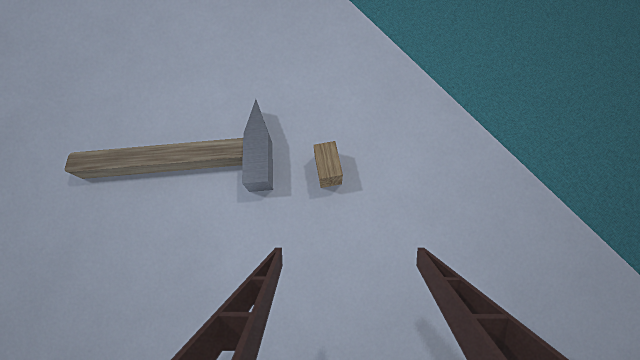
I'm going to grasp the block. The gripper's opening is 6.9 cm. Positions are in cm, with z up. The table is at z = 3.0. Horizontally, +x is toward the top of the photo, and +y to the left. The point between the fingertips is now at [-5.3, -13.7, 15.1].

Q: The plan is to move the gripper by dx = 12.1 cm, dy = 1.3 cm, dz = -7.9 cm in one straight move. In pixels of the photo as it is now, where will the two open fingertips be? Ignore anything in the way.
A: [288, 133] and [361, 132]

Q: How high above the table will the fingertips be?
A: 4.2 cm

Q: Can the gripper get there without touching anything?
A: Yes
